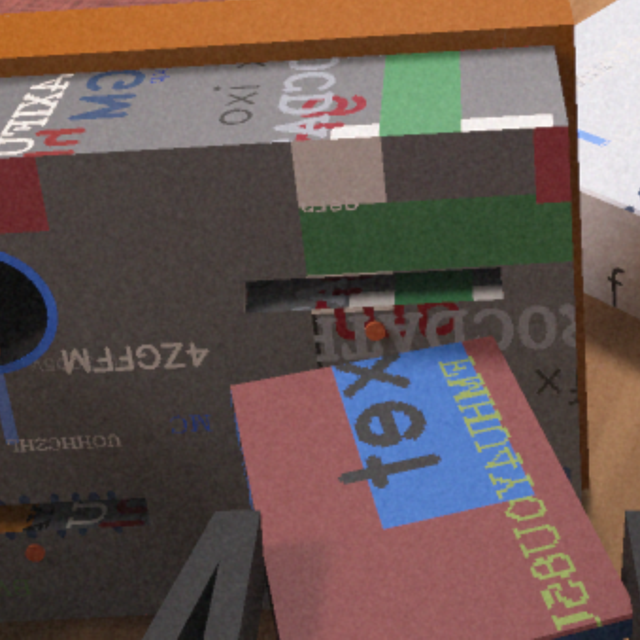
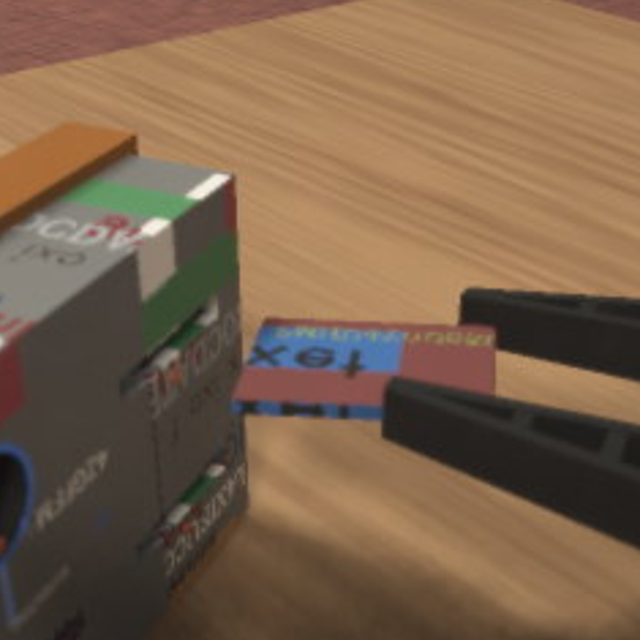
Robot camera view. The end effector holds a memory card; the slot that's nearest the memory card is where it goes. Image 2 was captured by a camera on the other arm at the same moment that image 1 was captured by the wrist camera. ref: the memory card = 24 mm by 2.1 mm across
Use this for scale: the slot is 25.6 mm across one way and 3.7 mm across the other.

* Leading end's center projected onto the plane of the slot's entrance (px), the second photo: (171, 345)
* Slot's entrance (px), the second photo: (171, 346)
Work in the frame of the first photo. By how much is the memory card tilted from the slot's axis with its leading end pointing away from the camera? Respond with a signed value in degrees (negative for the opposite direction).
4.2
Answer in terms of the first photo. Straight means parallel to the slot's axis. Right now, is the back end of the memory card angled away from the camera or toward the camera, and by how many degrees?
Toward the camera, 4.2 degrees
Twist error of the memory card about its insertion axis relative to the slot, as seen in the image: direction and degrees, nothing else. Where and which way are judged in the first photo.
clockwise 3.7°
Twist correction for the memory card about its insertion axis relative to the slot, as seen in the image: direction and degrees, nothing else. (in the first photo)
counterclockwise 3.7°
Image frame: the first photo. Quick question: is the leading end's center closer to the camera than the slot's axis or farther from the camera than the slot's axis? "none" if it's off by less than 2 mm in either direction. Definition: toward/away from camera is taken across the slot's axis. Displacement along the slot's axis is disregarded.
none
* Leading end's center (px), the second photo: (248, 362)
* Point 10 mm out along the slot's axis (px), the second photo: (239, 361)
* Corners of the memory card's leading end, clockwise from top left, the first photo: (229, 384), (492, 334), (491, 353), (231, 404)
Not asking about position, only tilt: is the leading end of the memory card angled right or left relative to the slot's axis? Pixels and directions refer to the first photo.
Left
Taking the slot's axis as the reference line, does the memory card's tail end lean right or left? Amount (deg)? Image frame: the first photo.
15.9 deg right
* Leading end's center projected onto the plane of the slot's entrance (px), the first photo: (371, 289)
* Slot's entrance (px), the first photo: (371, 290)
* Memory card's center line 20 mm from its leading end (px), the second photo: (402, 369)
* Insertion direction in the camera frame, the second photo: [-0.94, -0.21, 0.26]
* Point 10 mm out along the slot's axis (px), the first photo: (365, 360)
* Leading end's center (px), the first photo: (364, 368)
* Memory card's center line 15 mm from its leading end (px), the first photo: (407, 487)
